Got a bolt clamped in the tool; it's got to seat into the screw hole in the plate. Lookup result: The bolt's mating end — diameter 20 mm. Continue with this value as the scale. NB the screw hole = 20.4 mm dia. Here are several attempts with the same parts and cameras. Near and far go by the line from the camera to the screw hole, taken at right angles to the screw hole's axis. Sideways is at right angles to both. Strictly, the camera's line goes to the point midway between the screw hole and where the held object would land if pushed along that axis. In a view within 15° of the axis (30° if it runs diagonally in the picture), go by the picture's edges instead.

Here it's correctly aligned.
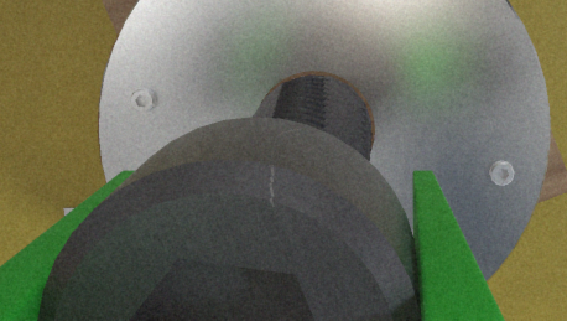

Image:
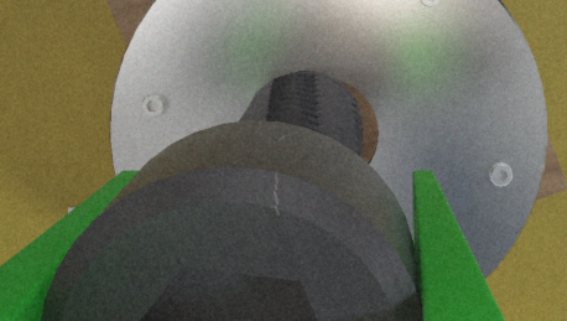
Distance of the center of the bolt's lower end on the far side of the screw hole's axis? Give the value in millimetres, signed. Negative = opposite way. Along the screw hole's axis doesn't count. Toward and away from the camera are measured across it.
-1.7
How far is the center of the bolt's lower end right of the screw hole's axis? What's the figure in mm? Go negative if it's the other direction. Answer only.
-2.9
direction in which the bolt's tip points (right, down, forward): [-0.03, -0.14, 0.99]

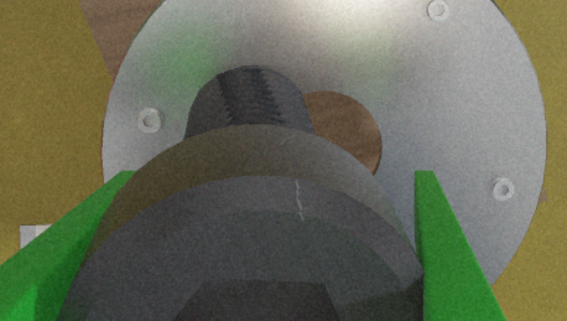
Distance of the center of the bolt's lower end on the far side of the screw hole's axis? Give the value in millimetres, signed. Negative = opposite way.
-4.3
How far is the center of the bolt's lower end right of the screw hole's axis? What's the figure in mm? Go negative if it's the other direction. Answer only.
-12.7
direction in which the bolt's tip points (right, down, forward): [-0.19, -0.16, 0.97]

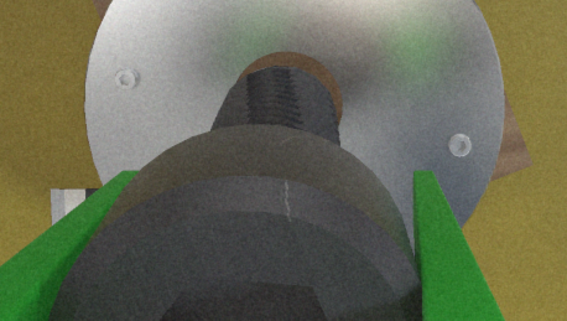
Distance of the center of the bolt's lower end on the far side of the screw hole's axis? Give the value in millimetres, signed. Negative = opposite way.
0.0
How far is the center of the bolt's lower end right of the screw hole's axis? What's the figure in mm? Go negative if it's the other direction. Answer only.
0.0
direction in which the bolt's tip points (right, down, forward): [-0.10, -0.16, 0.98]

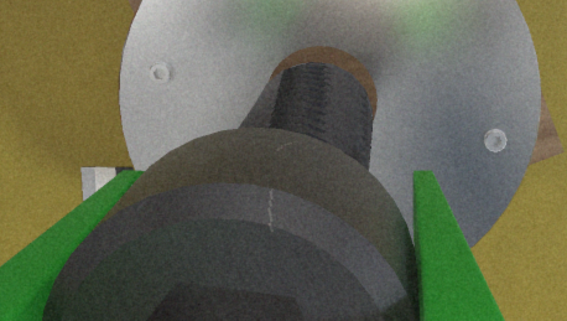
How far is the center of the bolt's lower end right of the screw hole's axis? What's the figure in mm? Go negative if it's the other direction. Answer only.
0.0
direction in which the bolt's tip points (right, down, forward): [0.00, -0.18, 0.98]

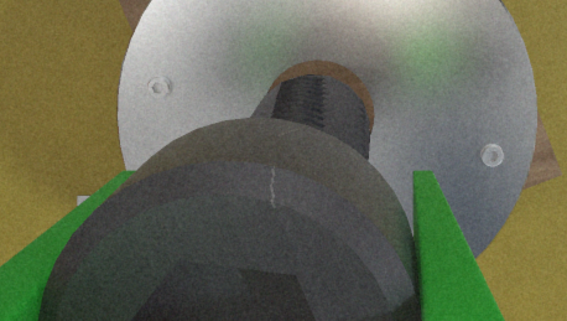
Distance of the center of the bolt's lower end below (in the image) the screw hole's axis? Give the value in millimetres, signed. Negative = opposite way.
0.1
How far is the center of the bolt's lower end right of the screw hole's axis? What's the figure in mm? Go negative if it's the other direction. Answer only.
0.1
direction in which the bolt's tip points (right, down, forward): [-0.01, -0.12, 0.99]

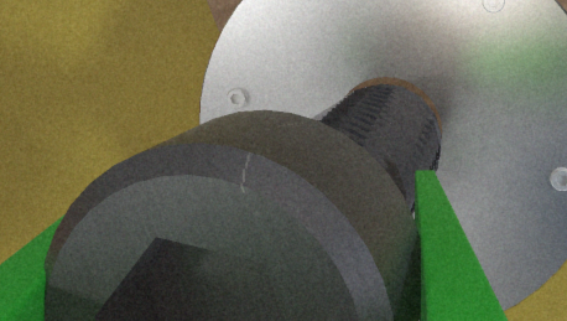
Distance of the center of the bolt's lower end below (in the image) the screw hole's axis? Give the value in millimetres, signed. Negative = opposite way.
-1.7
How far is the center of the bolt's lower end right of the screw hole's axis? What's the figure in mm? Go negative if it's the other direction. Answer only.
1.8
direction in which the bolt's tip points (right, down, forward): [0.21, -0.08, 0.98]

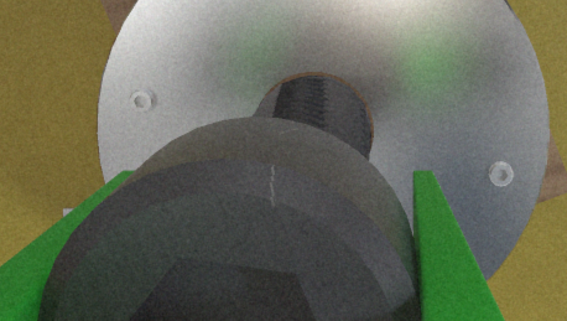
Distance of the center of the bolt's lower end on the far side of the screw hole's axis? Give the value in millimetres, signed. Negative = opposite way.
0.0
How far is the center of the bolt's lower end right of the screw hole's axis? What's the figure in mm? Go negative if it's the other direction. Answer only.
0.0
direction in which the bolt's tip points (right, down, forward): [0.00, -0.12, 0.99]
